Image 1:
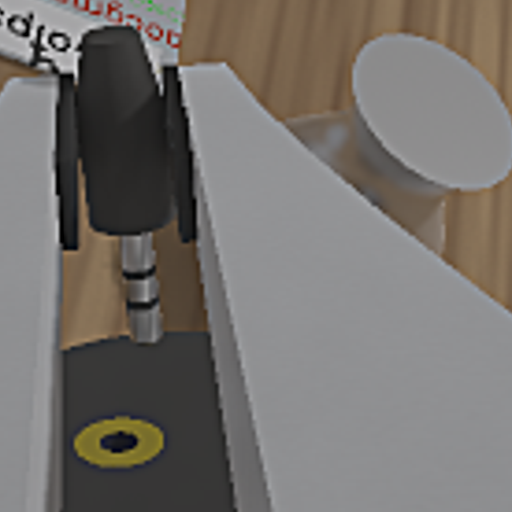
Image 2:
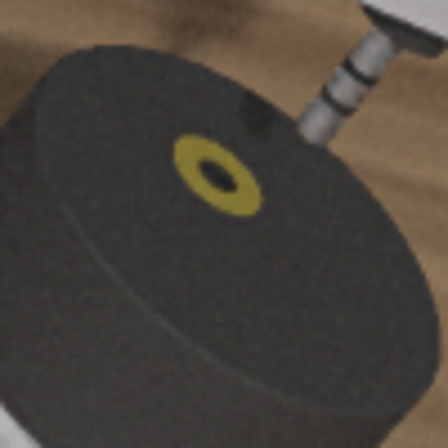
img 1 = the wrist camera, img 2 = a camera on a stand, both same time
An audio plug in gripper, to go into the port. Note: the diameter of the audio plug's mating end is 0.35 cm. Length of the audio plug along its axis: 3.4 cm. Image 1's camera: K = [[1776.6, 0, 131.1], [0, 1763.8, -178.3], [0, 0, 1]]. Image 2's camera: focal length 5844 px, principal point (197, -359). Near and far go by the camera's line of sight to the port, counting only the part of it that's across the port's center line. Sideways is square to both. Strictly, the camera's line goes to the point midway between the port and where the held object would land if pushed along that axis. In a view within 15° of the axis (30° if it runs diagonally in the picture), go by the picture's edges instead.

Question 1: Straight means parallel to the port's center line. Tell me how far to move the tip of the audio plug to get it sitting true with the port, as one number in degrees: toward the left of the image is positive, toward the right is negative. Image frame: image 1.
4°
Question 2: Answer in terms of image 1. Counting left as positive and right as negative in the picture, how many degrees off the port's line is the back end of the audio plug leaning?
4°
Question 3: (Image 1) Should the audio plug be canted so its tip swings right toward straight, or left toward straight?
Left
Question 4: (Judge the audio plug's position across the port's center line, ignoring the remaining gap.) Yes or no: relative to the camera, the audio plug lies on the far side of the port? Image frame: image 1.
Yes
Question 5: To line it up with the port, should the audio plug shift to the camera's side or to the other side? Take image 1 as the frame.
the camera's side
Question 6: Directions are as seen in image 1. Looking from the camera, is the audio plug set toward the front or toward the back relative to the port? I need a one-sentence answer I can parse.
It is set toward the back.
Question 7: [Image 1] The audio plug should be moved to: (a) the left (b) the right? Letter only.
a
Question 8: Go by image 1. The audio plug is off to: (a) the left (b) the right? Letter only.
b
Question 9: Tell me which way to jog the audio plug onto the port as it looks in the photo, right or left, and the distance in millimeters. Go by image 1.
Left, 3.4 millimeters
